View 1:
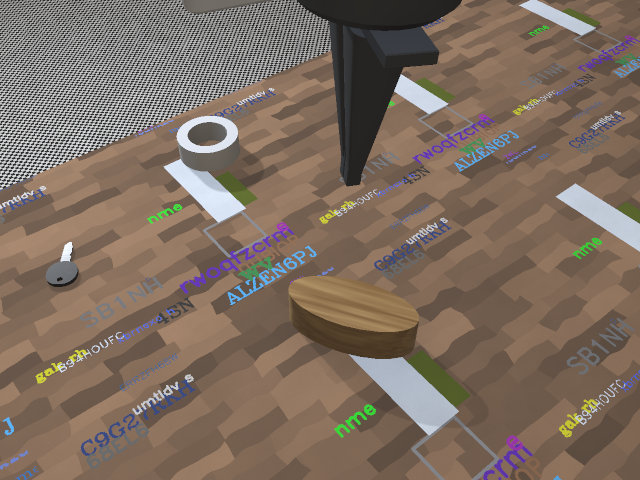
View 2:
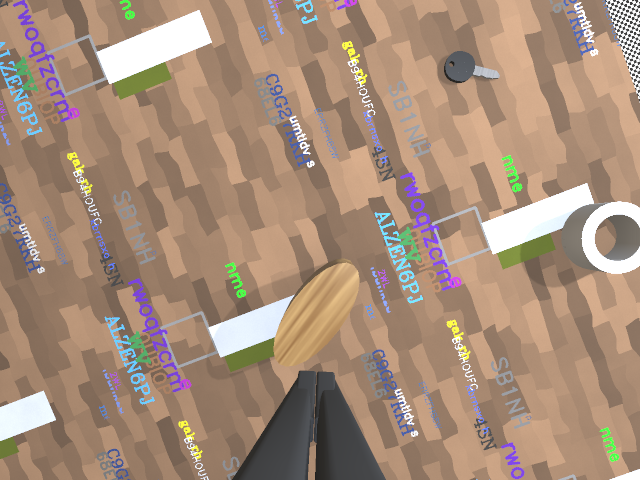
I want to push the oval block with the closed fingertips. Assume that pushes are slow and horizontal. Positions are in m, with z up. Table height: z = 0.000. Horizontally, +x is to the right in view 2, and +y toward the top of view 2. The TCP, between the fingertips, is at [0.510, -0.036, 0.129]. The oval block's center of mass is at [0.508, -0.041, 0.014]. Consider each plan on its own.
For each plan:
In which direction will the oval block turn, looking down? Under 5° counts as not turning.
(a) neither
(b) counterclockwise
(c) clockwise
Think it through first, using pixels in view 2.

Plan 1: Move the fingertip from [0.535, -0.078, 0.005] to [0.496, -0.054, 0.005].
Center of mass: [316, 309]
Path: [353, 356] to [302, 322]
Looking along the push, its line passes 0.017 m left of the center of mass.
Pushing on the left turns it clockwise.
Answer: c

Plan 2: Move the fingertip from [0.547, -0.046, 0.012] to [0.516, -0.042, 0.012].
Center of mass: [316, 309]
Path: [372, 316] to [328, 310]
The line of the push goes through the center of mass.
That leaves almost no lever to turn it.
Answer: a
